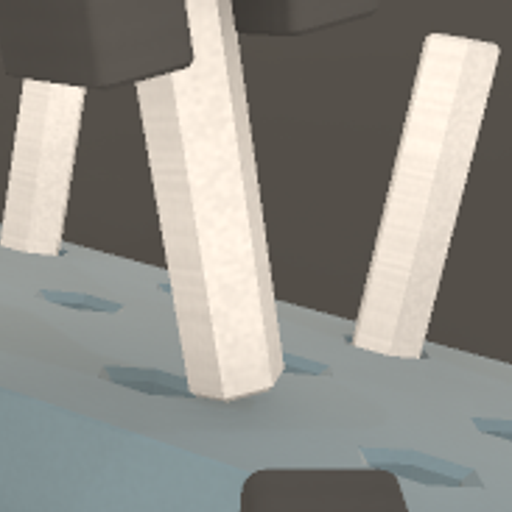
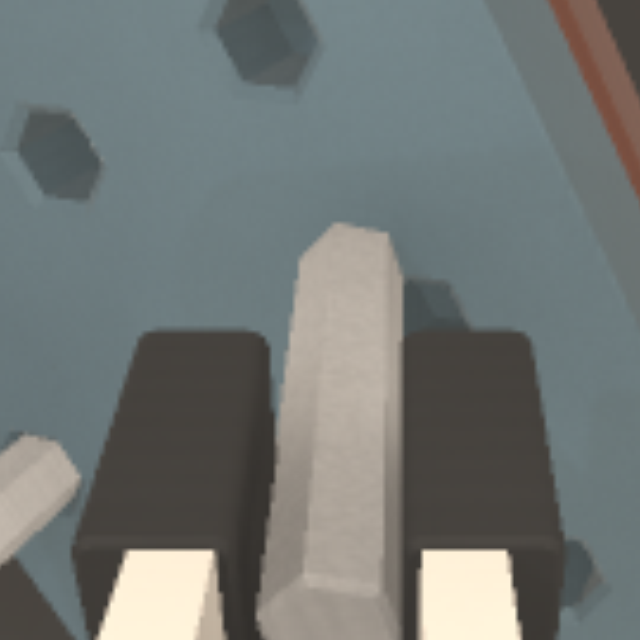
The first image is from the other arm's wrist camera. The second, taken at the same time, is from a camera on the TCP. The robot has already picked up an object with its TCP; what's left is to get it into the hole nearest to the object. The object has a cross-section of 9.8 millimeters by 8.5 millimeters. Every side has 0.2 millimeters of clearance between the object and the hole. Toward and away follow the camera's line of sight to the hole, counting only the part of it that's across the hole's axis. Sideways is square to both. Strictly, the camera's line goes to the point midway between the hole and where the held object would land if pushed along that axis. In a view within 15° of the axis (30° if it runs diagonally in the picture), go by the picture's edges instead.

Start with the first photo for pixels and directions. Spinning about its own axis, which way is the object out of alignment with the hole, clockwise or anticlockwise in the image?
It's out clockwise.
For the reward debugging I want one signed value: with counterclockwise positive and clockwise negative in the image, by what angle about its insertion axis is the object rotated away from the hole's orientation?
-14°
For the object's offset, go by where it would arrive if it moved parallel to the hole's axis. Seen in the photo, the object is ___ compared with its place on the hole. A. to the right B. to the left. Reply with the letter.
A
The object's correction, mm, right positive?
-8.4 mm
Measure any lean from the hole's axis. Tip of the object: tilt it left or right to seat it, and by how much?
Left by 20°
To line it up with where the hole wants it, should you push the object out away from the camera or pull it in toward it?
Push out
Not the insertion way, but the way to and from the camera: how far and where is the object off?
2.5 mm too close to the camera
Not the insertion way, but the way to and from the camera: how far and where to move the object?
2.5 mm farther from the camera
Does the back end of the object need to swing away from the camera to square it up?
Yes
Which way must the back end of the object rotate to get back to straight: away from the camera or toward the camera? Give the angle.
Away from the camera, 9°
